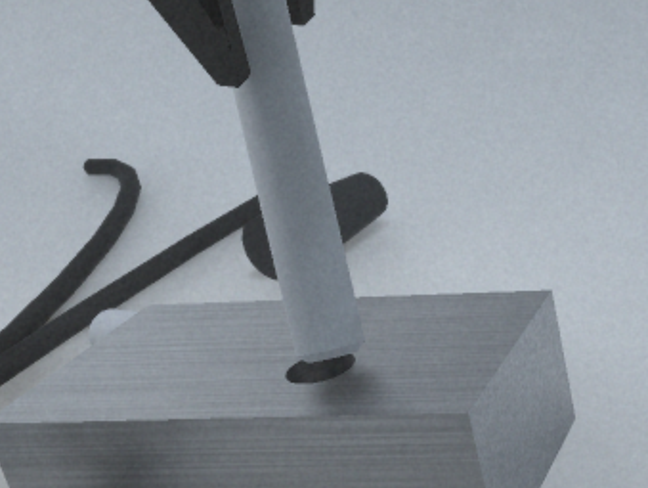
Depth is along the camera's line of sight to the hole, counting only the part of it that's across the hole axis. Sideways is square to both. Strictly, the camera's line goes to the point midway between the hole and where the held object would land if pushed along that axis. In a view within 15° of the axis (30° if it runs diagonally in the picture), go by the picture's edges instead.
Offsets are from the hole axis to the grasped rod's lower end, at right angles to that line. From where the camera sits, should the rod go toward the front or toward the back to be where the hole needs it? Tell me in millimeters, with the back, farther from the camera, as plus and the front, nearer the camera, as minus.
+3.3 mm

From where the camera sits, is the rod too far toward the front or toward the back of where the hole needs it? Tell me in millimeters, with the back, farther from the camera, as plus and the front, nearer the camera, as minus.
-3.3 mm

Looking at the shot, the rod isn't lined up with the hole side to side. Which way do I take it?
Left

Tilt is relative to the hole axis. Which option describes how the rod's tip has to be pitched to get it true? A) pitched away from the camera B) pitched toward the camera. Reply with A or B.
A

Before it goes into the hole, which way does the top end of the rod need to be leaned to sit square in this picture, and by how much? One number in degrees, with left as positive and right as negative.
2°
